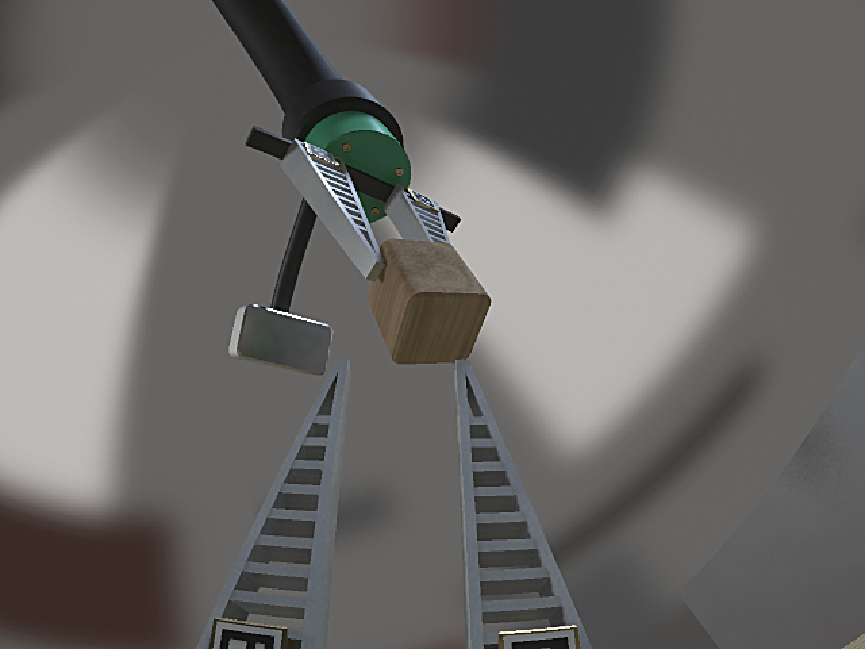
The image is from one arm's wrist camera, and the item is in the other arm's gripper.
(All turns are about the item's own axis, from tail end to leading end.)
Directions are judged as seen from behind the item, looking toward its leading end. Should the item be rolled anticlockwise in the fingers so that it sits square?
yes
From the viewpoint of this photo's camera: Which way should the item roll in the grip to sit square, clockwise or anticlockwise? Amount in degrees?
clockwise, 18 degrees
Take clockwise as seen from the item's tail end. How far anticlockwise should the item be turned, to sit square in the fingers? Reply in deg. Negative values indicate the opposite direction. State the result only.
+18
